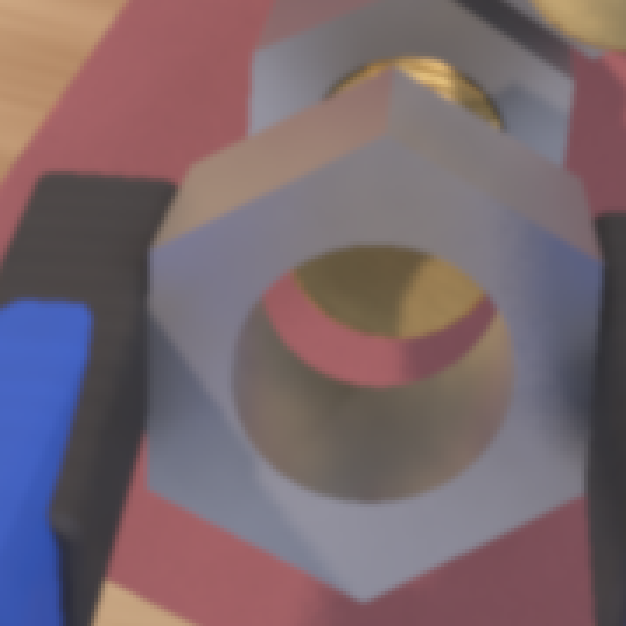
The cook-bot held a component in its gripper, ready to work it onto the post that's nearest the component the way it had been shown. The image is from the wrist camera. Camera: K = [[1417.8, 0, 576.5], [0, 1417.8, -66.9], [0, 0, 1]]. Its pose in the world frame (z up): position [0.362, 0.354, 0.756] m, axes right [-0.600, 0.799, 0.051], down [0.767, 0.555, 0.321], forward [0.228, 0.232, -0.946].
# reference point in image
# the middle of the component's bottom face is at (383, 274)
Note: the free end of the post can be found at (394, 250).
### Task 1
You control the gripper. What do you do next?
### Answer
Tilt the component's tail end 7.4° farther from the camera, pivoting on its leading end. Shift the component 1 mm farther from the camera. Then push it straight on.

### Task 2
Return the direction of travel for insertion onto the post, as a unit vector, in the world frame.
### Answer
[0.00, 0.00, -1.00]

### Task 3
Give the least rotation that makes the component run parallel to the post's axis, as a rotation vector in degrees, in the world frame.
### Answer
[-2, 7, 0]

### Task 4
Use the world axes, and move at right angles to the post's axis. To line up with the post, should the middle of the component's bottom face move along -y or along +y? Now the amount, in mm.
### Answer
+y, 1 mm

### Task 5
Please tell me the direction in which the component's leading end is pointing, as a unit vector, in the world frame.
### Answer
[0.12, 0.04, -0.99]

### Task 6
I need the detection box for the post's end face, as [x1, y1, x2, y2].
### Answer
[292, 159, 495, 336]

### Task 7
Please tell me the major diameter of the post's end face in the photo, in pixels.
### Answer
204 px

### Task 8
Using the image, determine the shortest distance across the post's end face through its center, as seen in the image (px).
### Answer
176 px

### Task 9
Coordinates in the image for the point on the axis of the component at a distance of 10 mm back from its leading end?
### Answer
(377, 346)

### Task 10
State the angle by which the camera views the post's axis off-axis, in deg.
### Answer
31.5°

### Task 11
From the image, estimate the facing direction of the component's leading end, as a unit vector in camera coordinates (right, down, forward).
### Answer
[-0.09, -0.20, 0.98]

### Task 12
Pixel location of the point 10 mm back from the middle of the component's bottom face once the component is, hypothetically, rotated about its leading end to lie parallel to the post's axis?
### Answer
(371, 364)

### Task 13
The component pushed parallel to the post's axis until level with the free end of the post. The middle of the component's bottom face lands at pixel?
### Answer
(389, 232)
